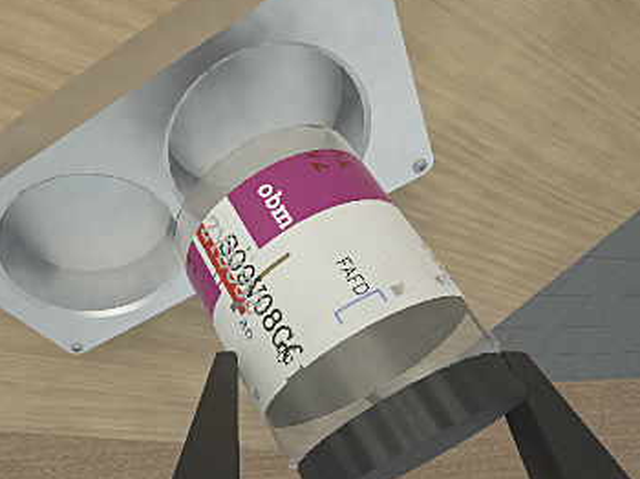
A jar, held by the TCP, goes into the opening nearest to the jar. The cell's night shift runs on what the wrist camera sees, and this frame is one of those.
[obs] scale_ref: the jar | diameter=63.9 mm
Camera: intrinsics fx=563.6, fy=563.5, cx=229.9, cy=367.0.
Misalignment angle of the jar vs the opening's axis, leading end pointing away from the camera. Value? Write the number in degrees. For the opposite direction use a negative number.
-14
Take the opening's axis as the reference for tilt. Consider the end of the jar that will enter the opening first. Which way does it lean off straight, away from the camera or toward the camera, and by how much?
Toward the camera, 14°
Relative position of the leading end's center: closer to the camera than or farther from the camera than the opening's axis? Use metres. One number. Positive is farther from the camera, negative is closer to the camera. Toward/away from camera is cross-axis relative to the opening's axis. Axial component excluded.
-0.003
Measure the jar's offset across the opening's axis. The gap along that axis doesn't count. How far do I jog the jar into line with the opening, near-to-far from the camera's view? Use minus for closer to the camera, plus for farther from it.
+3 mm
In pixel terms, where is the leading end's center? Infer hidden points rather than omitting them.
x=261, y=205
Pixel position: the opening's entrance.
x=268, y=152
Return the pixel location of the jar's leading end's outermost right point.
x=342, y=155
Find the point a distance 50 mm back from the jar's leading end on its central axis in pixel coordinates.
x=339, y=329
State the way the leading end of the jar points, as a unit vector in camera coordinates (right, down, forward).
[-0.44, -0.82, 0.37]
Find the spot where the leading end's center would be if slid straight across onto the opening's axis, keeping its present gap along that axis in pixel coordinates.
x=288, y=203
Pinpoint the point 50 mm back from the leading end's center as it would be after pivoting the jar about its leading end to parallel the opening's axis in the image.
x=301, y=324
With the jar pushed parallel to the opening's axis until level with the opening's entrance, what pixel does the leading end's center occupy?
x=243, y=154
